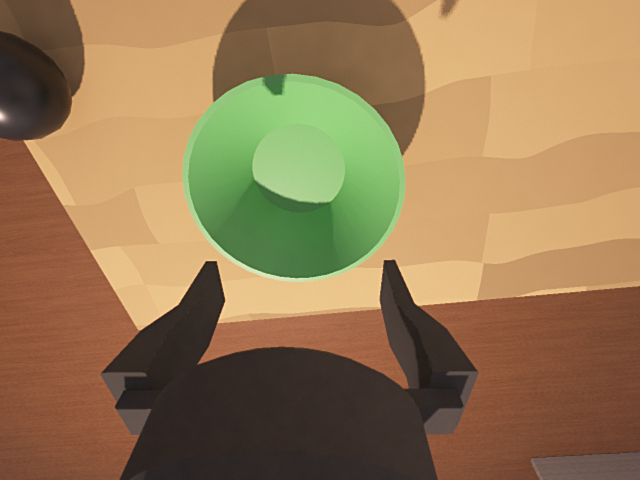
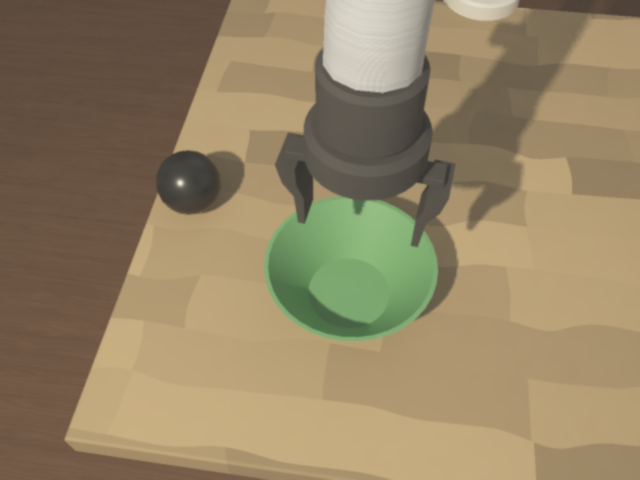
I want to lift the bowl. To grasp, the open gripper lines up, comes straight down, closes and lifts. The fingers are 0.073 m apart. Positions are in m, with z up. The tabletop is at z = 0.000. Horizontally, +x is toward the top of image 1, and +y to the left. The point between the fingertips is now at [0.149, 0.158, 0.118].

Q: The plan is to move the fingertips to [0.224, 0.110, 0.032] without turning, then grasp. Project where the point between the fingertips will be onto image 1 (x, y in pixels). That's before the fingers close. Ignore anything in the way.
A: [391, 77]

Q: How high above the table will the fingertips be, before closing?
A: 0.032 m

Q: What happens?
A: A finger hits the bowl on the way in.

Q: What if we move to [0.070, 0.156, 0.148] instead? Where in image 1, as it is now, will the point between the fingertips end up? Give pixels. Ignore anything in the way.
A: [308, 439]

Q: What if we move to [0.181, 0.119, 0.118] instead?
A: [396, 220]

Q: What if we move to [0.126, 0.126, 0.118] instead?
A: [367, 318]

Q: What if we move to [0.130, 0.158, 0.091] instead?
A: [304, 277]
